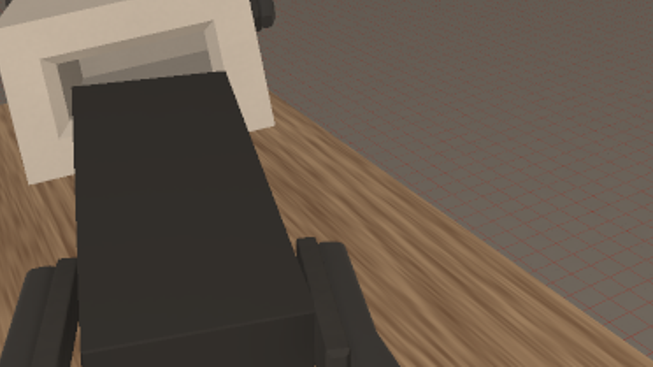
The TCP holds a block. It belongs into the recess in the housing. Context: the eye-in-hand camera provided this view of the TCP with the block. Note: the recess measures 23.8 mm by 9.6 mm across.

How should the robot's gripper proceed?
Tilt the block's rear end 8° left and 8° toward the camera, pivoting on its tip. Twist it 10° counterclockwise, as seen from its rear end. Move the block 2 mm left and 1 mm away from the camera. Then slide it straight in.
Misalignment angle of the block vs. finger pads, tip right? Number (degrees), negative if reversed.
-7
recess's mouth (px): (136, 79)
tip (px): (150, 102)
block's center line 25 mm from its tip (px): (170, 202)
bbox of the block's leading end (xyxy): [71, 69, 225, 135]
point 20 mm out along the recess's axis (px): (130, 126)
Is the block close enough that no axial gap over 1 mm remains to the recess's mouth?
no
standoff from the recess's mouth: 12 mm
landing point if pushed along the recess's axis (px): (152, 76)
